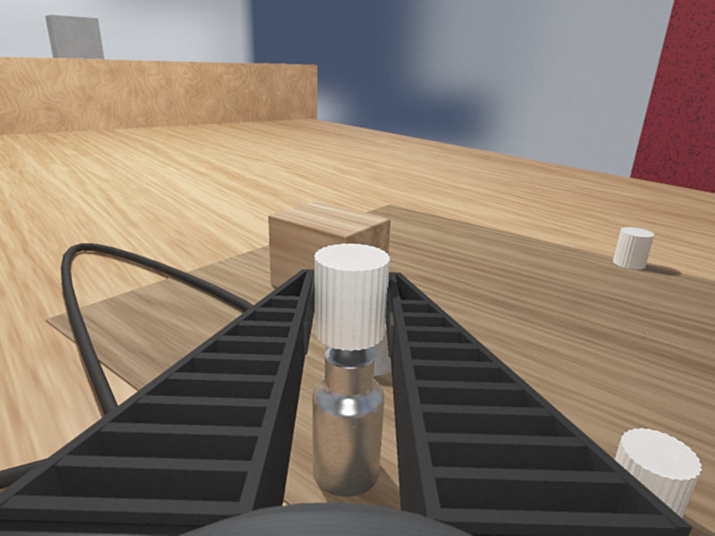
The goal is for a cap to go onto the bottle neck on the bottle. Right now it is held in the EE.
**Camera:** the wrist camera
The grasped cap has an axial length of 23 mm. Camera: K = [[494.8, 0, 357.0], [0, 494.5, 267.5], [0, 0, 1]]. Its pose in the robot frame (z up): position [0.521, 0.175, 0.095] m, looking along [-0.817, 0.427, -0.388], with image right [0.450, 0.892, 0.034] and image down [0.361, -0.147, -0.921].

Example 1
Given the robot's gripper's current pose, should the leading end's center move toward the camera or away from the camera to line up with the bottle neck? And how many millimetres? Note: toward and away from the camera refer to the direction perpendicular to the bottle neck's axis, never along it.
0.0 mm
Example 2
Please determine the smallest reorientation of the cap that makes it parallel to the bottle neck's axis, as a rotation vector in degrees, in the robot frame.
[0, 0, 0]
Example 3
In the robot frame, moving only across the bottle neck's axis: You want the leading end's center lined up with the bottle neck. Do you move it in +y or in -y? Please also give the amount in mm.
+y, 0.2 mm
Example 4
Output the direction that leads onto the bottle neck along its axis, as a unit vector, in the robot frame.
[0.00, 0.00, -1.00]
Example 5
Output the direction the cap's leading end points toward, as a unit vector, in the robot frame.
[0.00, 0.00, -1.00]
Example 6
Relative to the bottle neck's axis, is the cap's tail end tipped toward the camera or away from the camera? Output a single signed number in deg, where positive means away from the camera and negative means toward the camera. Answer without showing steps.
0
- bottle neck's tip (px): [349, 353]
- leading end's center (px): [349, 331]
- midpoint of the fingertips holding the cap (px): [350, 284]
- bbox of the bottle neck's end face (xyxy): [324, 340, 374, 367]
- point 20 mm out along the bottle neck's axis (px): [352, 291]
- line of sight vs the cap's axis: 60°
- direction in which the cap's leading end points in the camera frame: [-0.04, 0.92, 0.38]
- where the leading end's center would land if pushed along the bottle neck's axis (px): [348, 353]
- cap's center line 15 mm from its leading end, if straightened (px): [351, 283]
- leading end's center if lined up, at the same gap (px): [350, 331]
